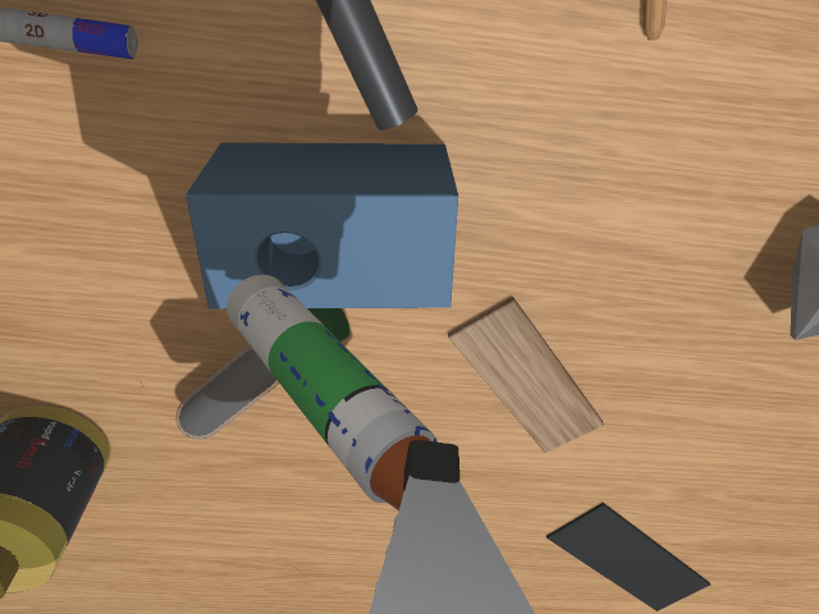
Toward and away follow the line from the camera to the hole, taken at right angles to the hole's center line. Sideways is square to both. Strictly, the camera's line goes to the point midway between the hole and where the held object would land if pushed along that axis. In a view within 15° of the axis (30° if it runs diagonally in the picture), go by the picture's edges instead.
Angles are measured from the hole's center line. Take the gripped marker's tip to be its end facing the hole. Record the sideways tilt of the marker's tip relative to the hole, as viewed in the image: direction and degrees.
Left, 29.5°
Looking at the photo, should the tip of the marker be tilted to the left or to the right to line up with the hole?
To the right.
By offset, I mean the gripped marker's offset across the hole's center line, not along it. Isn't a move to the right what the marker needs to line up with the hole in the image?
Yes
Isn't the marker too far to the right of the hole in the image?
No
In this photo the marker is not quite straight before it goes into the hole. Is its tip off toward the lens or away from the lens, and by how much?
Away from the lens, 13.6°
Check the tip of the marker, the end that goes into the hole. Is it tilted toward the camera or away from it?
Away from it
